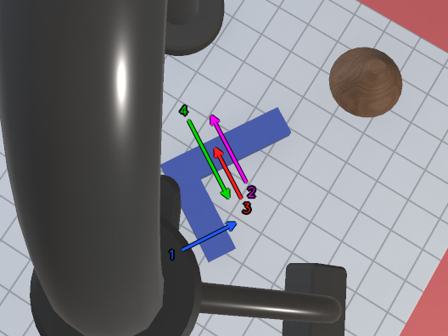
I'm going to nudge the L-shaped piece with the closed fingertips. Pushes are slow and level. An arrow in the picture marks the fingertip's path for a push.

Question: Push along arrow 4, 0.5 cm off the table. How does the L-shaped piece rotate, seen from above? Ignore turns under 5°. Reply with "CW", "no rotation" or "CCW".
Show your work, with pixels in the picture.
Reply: The push goes from (188, 120) to (228, 197).
In the picture, it goes mostly down.
The center of mass is at (217, 175).
The push's line passes through the center of mass.
Pushing down, through the center of mass, slides it with almost no turn.
Answer: no rotation
